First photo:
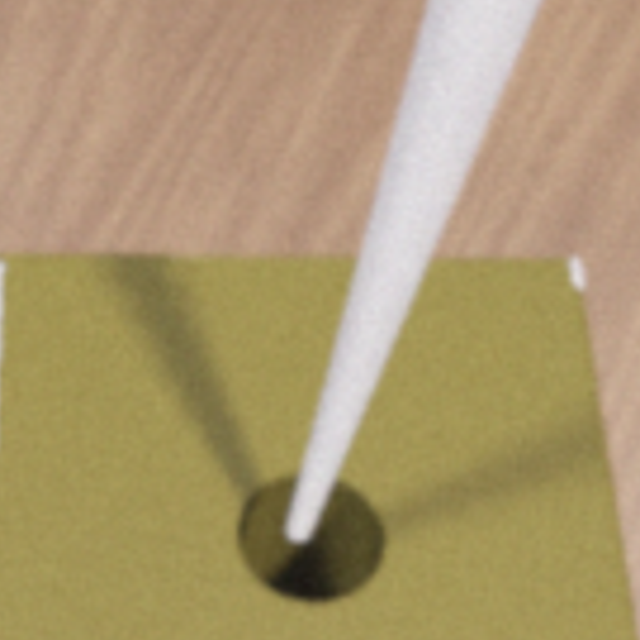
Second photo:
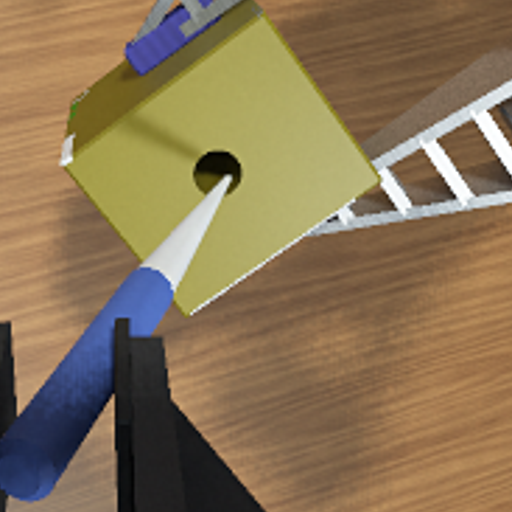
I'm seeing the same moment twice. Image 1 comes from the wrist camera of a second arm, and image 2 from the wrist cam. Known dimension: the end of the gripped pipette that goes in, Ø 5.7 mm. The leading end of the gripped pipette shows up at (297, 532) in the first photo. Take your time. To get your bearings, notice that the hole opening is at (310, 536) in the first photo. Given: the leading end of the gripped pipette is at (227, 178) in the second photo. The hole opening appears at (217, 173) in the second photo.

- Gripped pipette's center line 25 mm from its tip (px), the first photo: (439, 125)
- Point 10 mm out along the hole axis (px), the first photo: (330, 433)
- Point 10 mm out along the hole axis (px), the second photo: (223, 192)
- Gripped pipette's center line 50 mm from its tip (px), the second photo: (141, 300)
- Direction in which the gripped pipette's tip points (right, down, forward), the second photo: [0.29, -0.33, 0.90]
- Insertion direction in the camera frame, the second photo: [-0.01, -0.33, 0.94]
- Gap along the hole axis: 2.4 mm
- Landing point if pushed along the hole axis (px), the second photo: (226, 174)
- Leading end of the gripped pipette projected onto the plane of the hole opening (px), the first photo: (293, 554)
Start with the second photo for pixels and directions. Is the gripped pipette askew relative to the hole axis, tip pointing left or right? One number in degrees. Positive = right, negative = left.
17
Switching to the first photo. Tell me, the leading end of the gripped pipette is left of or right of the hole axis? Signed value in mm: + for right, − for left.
-0.7
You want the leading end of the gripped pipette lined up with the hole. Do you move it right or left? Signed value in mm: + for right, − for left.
0.7
